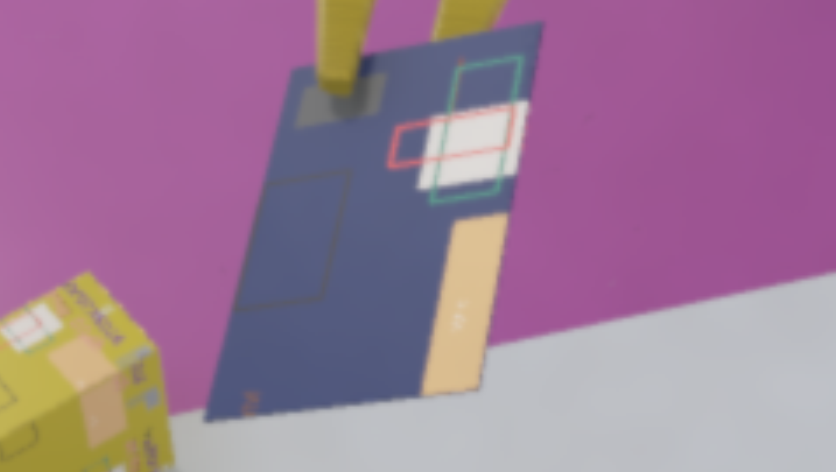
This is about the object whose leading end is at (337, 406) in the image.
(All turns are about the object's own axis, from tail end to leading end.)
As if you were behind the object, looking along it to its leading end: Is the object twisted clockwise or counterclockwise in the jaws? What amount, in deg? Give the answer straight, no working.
Clockwise, 23°
